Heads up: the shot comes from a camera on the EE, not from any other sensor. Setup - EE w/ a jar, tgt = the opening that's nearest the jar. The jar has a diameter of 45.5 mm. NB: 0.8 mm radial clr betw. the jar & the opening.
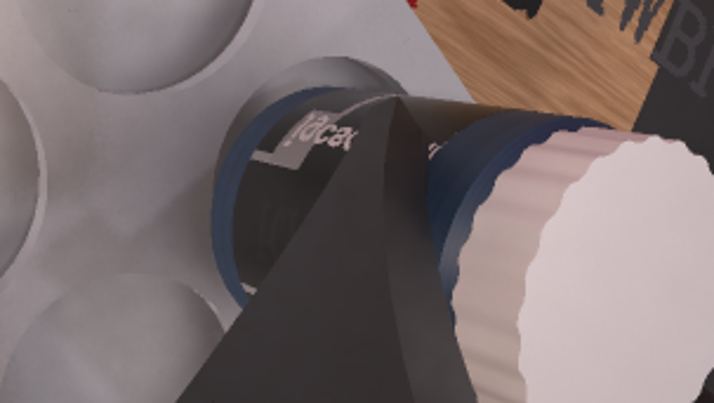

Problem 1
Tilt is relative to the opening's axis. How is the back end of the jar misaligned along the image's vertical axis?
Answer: Tilted up
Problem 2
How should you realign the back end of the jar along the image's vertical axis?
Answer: Tilt it down
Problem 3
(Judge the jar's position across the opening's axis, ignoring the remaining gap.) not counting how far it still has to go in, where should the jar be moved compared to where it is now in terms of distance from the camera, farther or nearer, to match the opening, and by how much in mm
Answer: farther, 3 mm
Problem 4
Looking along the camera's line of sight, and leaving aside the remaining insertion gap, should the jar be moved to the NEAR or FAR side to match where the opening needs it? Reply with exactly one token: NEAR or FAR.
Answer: FAR
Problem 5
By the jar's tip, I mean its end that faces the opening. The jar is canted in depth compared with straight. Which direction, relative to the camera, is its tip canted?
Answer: Toward the camera
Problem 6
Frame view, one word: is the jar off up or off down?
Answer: down
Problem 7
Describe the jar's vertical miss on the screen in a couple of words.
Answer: Too far down
